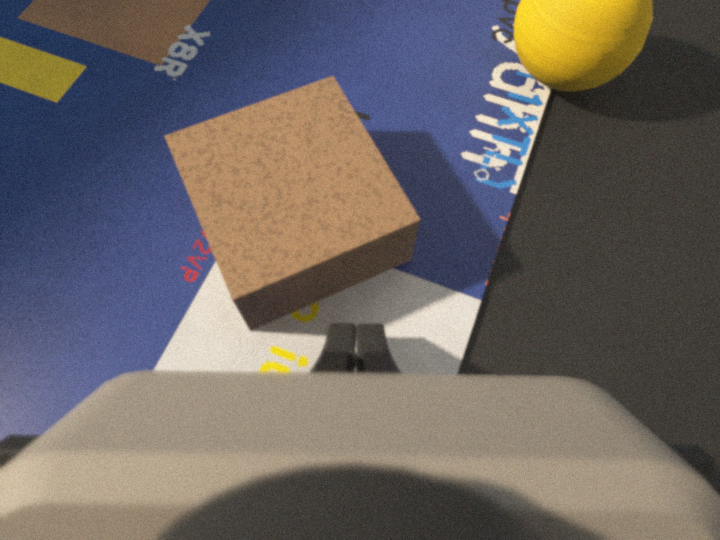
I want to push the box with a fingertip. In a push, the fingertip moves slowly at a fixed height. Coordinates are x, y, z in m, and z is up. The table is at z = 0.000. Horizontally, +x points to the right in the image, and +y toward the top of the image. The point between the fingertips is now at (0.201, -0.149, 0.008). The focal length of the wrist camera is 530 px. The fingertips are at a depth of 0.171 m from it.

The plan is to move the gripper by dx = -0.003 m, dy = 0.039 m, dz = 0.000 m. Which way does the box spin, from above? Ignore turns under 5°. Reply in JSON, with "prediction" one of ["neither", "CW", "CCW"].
{"prediction": "CCW"}
